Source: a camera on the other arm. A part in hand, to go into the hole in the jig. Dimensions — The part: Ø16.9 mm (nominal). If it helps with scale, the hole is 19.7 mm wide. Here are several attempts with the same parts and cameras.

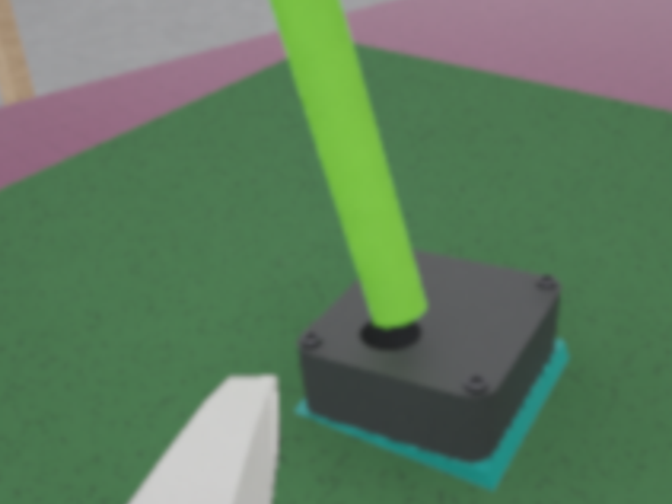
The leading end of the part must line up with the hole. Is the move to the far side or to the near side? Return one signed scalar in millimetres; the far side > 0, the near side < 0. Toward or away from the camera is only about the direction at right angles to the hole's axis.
-1.5

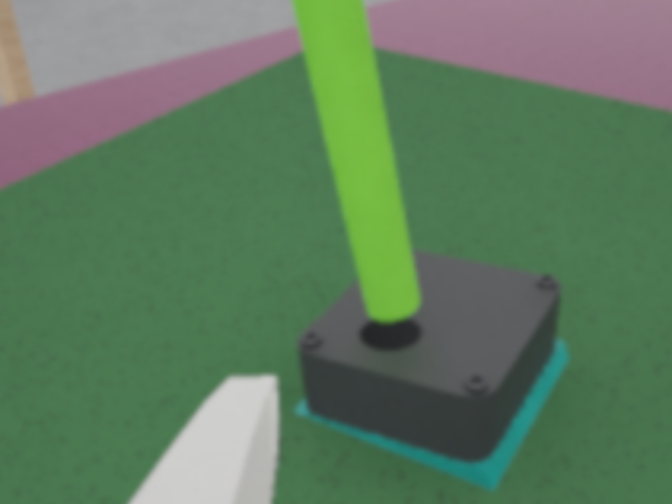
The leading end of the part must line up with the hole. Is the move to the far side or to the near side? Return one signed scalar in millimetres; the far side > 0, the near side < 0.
-7.9

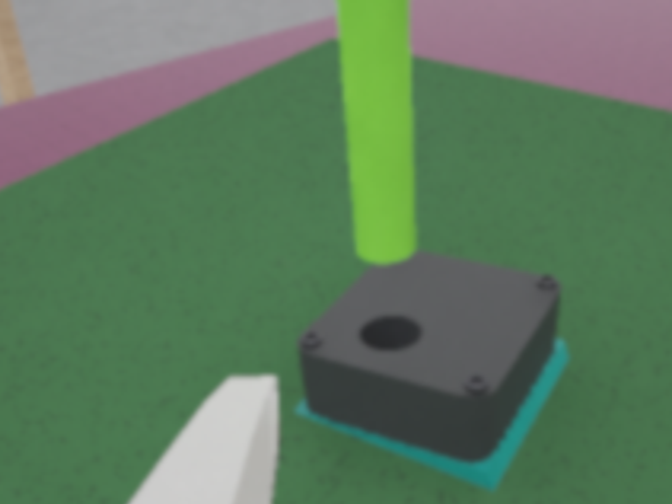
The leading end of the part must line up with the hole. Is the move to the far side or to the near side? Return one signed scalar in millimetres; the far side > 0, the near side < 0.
0.0

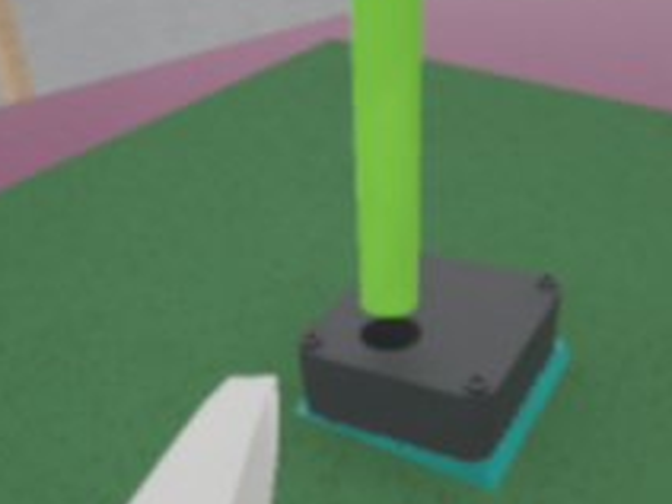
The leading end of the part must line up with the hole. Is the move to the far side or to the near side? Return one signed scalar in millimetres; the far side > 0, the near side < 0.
-0.1

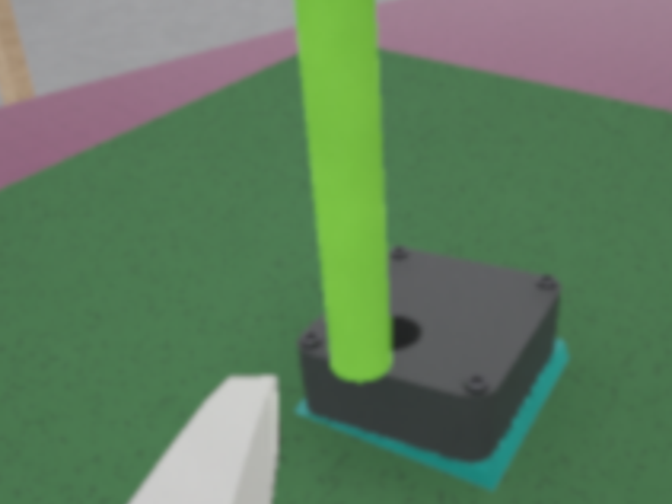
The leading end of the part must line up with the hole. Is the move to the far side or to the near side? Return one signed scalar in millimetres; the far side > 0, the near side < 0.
23.2

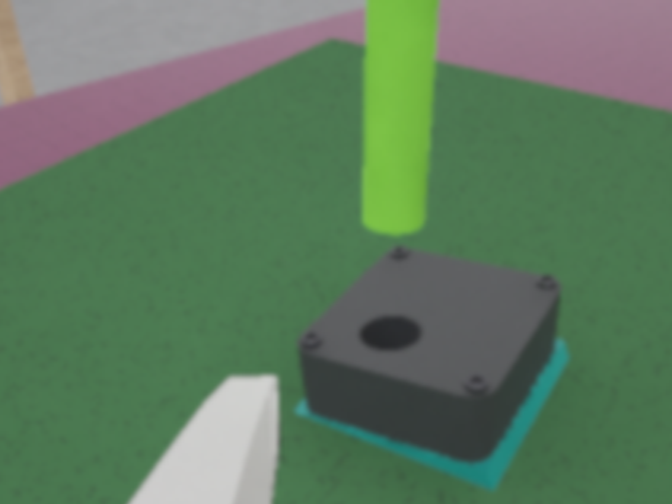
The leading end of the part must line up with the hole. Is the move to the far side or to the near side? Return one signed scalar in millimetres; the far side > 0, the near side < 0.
2.9

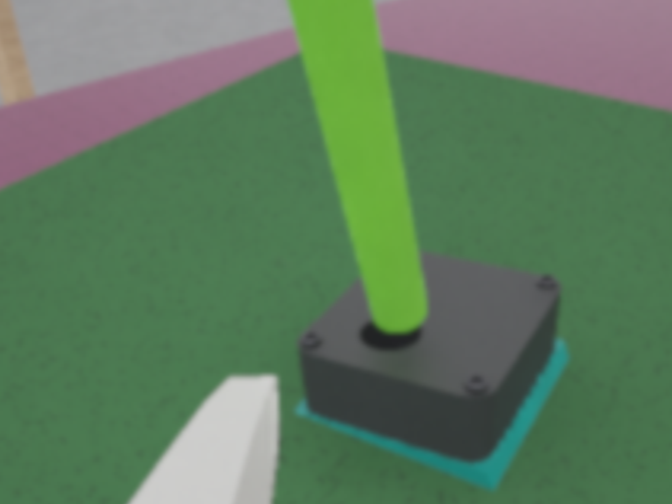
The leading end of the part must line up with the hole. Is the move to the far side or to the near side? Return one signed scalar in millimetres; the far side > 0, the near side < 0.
-1.3

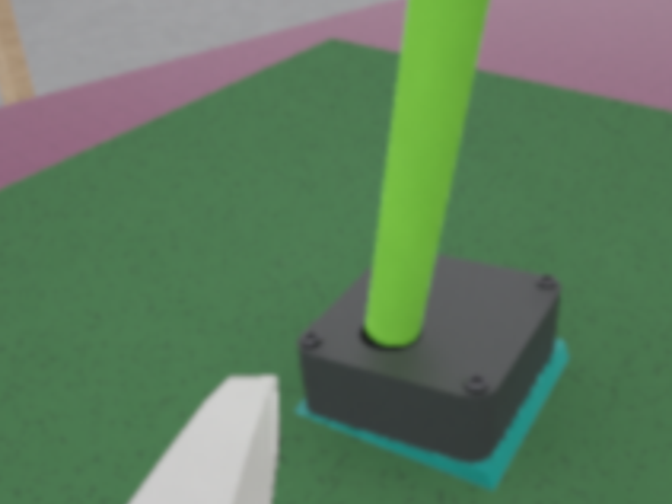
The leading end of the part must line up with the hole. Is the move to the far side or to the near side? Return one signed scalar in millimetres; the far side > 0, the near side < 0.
-0.7
